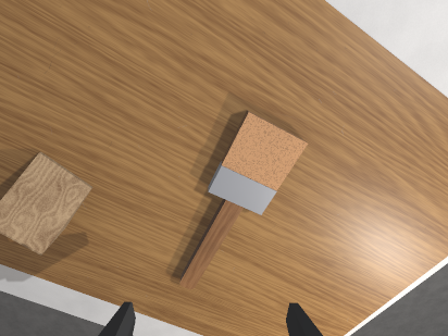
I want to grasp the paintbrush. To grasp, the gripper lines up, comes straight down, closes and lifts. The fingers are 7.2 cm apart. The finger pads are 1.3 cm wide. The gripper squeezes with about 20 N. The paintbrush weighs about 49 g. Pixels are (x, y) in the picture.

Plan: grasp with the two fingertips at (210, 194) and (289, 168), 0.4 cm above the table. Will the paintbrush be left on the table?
Yes.
